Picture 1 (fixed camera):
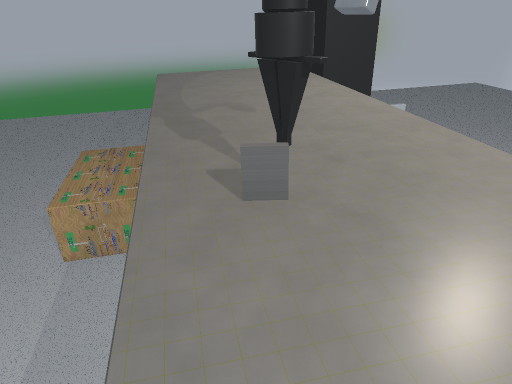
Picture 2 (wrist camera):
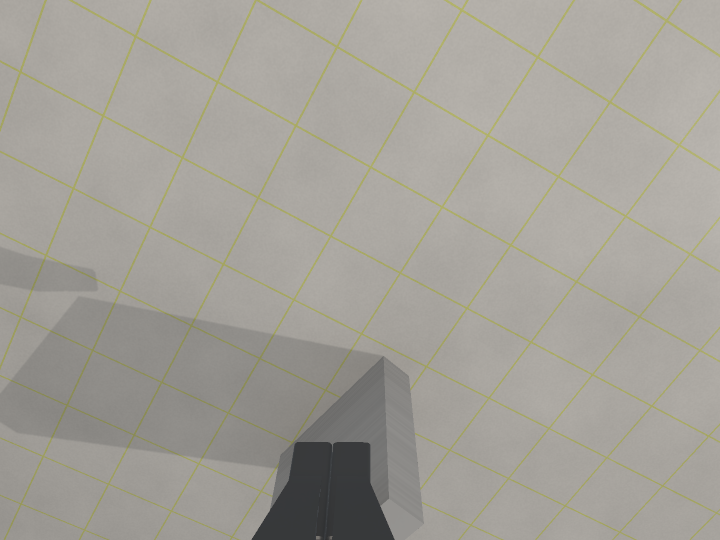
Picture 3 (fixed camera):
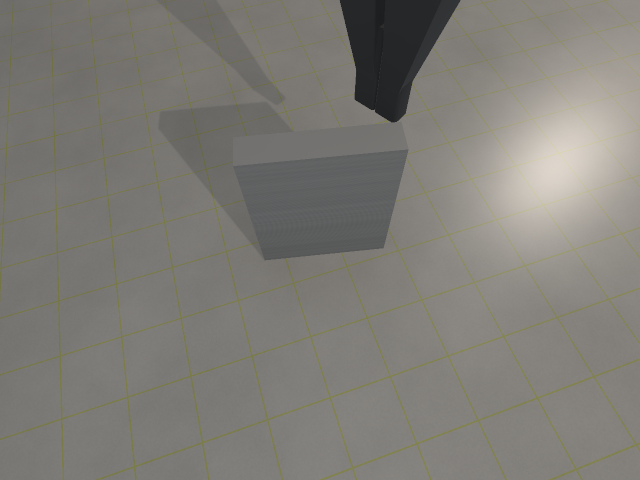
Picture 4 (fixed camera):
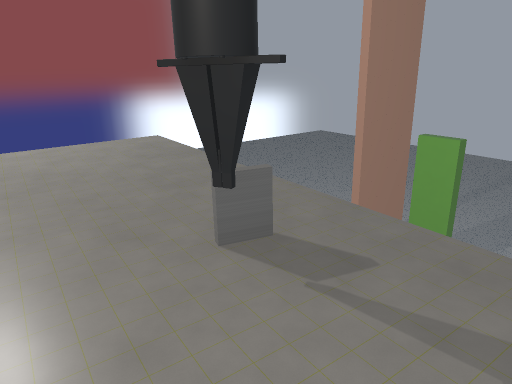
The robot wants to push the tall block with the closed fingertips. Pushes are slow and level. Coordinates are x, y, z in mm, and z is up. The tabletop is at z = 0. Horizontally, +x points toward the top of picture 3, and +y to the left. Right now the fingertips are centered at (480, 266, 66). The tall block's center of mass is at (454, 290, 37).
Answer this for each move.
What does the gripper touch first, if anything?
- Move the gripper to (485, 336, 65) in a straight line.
Nothing
